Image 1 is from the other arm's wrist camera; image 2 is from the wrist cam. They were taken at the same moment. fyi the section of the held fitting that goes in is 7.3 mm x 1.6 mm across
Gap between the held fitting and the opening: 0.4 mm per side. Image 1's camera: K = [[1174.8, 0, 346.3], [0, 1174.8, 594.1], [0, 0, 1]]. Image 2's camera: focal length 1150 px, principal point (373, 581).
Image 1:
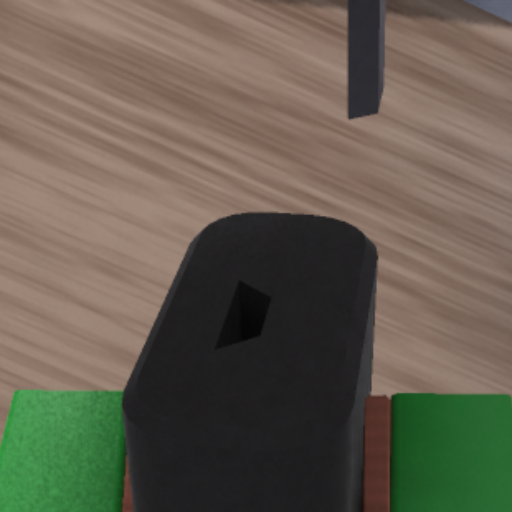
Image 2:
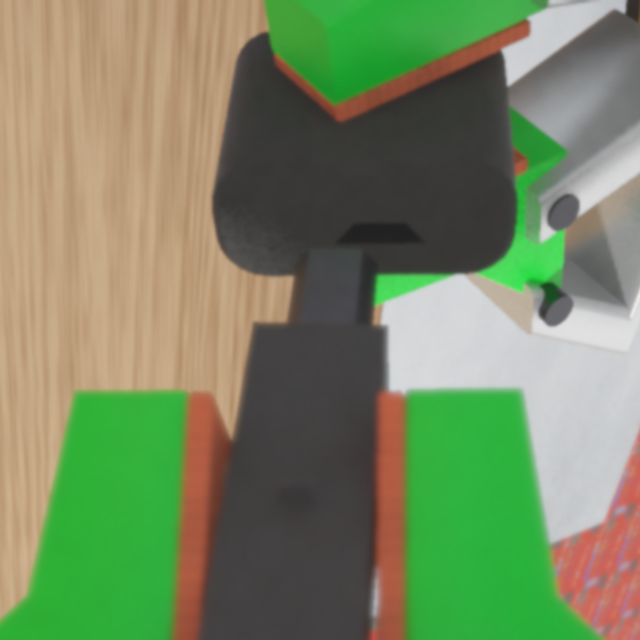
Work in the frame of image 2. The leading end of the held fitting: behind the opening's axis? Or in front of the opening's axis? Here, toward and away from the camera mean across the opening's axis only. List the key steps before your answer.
Image 2: leading end at (336, 255), opening at (380, 233)
Image 1: leading end at (367, 101), opening at (246, 314)
Let g be the gap along the axis, d the offset away from image 2's camera, and s the offset to the right in image 2
s ≈ -3.9 mm
In image 2 it looks 1.9 mm out along the axis: 0.59 g + 0.8 d + 0.02 s = 1.9
In image 1 it looks 11.7 mm out along the axis: 0.89 g + 0.11 d - 0.45 s = 11.7
Solving: g = 12.0 mm, d = -6.3 mm
=> In front
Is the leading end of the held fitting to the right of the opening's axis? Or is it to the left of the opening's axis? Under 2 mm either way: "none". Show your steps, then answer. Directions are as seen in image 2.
Leading end at (336, 255), opening at (380, 233)
Gap along the axis ≈ 12.0 mm
Pushed straight in, it lands at (342, 173)
Its miss has a component of 40.7 px to the left
Scale that way ≈ 10.46 px/mm
Offset = 40.7 / 10.46 = 3.9 mm
=> Left
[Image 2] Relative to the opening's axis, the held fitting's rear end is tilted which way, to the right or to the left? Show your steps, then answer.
Leading end at (336, 255)
30 mm back along its center line: (302, 529)
If it were straight, that would be at (319, 520)
The difference has a component of 16.1 px to the left
At about 13.92 px/mm, that's 16.1 / 13.92 = 1.2 mm
Its rear end leans asin(1.2 / 30) = 2° that way, so its leading end points to the right
=> Left
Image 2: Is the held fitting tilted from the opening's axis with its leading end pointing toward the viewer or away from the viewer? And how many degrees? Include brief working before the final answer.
If it were straight, the held fitting would be seen about 38° from end-on
It's seen about 40° from end-on
Its rear end leans 40 - 38 = 2° away from the viewer, so its leading end points toward the viewer
=> Toward, 2 degrees
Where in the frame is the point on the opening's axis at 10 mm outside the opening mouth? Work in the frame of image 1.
(242, 151)
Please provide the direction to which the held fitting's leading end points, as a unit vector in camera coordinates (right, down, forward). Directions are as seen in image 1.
[0.00, 0.78, 0.62]
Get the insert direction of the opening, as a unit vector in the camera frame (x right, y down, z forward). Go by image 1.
[-0.03, 0.76, 0.65]
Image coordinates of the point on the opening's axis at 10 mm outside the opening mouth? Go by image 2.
(378, 300)
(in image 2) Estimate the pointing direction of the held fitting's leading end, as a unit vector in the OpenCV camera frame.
[0.06, -0.82, 0.57]
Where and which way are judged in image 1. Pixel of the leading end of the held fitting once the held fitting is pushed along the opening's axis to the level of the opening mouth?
(359, 297)
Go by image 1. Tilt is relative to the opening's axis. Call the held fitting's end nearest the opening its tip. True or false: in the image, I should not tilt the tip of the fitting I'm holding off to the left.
False
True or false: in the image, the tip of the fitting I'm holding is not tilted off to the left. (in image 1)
True
